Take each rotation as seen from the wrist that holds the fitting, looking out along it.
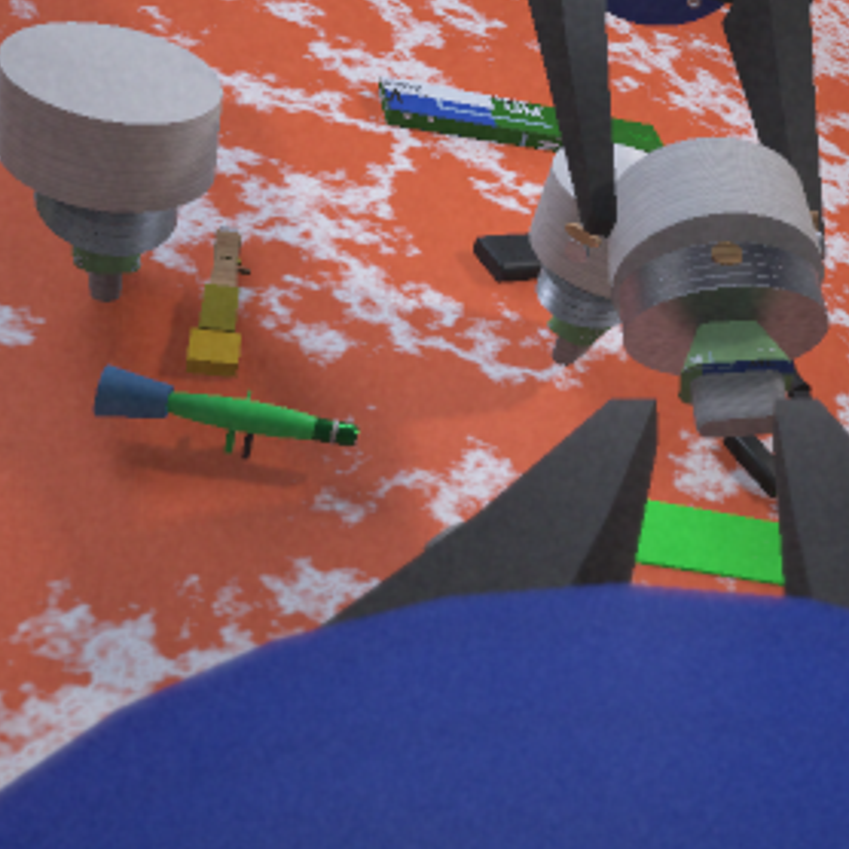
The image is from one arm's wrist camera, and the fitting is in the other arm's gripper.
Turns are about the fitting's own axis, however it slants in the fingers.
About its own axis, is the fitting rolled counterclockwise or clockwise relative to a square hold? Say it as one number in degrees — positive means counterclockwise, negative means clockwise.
-19
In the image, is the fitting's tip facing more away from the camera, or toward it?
toward
